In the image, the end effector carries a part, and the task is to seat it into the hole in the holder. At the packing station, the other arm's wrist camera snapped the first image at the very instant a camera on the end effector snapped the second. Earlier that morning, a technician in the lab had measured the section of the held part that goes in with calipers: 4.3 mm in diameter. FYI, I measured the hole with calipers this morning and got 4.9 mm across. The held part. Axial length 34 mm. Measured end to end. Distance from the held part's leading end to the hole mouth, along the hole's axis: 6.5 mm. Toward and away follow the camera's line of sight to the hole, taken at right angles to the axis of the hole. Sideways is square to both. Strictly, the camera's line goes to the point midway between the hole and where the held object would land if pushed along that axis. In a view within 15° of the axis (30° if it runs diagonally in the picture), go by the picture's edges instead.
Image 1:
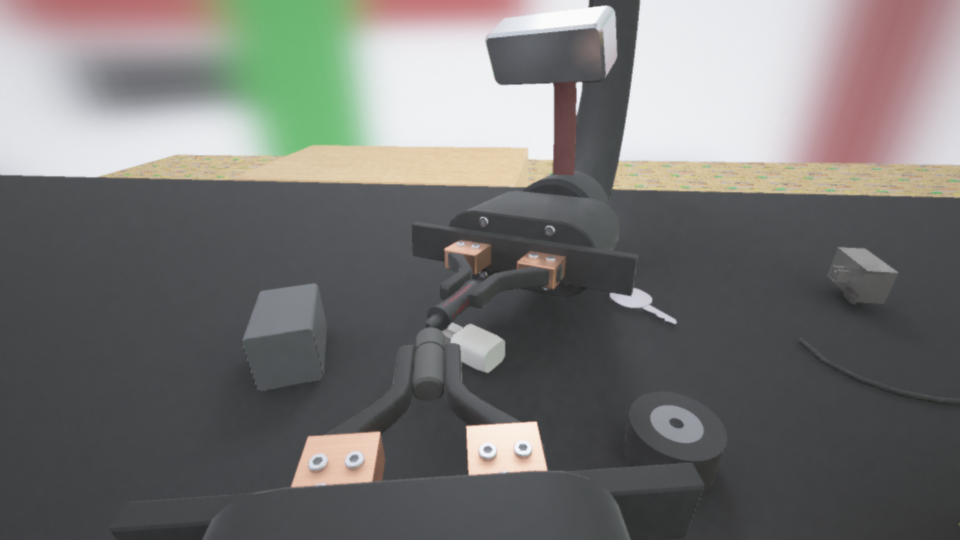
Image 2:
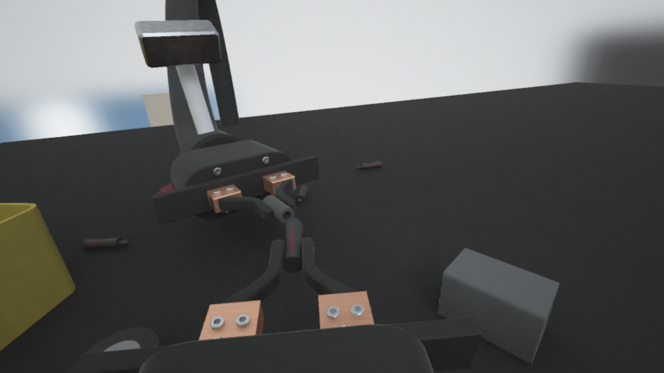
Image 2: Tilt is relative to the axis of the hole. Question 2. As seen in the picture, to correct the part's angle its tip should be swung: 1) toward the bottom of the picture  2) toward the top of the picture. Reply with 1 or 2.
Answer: 1
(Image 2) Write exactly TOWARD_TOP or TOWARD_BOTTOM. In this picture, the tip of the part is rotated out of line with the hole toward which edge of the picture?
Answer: TOWARD_TOP
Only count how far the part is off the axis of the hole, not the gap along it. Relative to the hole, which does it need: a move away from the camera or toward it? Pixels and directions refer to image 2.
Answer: toward
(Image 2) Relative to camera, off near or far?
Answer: Far
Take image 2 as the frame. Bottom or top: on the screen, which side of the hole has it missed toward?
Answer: top
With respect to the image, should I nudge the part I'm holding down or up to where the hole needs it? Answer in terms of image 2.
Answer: down
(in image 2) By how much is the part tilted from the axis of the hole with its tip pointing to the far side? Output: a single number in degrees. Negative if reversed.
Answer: 13.6
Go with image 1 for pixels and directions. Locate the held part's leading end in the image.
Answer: (428, 326)
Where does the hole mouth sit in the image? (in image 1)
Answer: (430, 338)
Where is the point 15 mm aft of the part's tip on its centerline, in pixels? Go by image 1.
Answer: (450, 309)
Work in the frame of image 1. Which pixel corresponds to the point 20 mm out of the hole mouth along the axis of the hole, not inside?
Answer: (432, 304)
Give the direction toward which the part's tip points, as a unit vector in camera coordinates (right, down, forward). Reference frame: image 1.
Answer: [-0.44, 0.32, -0.84]
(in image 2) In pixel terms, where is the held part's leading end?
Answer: (294, 219)
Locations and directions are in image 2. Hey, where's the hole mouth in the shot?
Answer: (287, 215)
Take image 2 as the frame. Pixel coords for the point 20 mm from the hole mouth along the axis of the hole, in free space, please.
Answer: (305, 230)
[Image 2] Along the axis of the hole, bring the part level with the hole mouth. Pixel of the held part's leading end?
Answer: (288, 215)
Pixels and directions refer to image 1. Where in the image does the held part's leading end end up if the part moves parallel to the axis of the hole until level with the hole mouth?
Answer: (427, 338)
